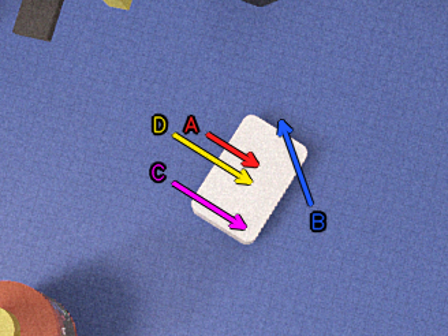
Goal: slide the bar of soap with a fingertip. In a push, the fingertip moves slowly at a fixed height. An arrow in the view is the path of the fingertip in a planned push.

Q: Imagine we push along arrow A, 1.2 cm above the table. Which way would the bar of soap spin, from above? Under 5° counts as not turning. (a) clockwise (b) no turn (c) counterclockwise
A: a
